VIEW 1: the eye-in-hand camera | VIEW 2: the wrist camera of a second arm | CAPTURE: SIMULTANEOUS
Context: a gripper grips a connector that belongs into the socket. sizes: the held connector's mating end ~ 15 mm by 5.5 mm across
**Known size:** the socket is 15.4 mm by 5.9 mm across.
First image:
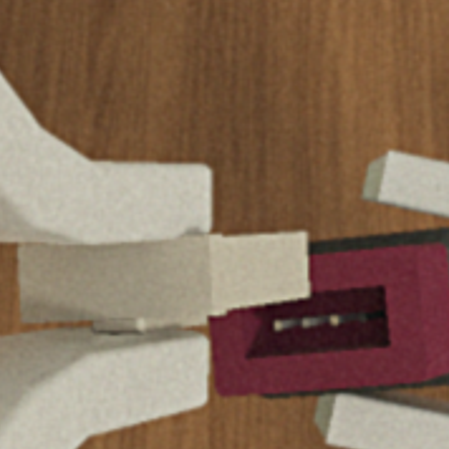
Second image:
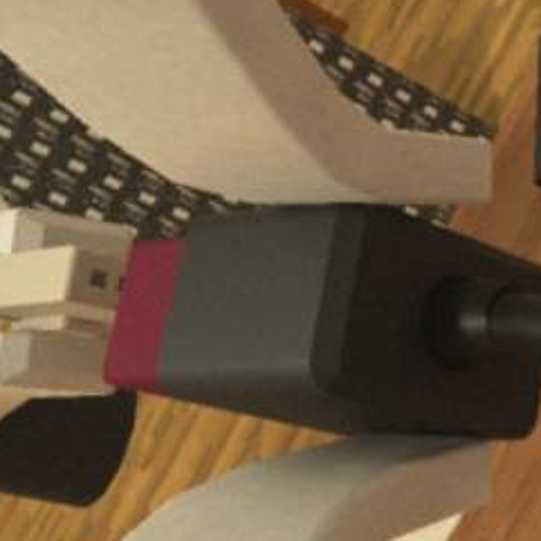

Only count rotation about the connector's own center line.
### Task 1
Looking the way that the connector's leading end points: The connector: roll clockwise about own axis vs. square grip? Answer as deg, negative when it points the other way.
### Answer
-4
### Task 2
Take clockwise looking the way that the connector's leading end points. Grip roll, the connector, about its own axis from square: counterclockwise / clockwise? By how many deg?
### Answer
4 degrees counterclockwise
